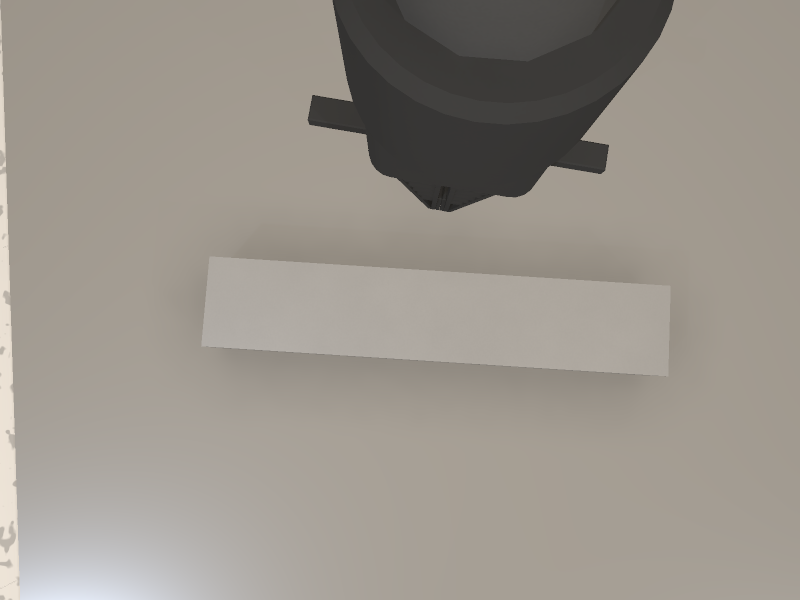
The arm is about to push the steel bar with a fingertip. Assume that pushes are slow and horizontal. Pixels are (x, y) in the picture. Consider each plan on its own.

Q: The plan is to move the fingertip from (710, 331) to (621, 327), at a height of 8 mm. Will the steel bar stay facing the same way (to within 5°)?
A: Yes.

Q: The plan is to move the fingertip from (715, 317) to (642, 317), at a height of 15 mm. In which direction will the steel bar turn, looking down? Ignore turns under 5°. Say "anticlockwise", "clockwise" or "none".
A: none

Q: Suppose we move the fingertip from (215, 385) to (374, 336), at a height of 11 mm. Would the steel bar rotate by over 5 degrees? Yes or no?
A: Yes

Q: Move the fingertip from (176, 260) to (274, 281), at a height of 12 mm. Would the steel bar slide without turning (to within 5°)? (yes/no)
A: yes

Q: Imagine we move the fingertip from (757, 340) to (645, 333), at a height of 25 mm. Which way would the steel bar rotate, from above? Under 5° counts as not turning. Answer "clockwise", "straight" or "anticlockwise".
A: straight

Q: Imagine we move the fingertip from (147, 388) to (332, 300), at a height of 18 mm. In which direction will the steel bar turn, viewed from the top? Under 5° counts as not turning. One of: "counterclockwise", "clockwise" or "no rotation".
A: clockwise

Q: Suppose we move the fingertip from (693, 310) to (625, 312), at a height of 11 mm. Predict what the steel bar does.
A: It slides along with almost no turn.
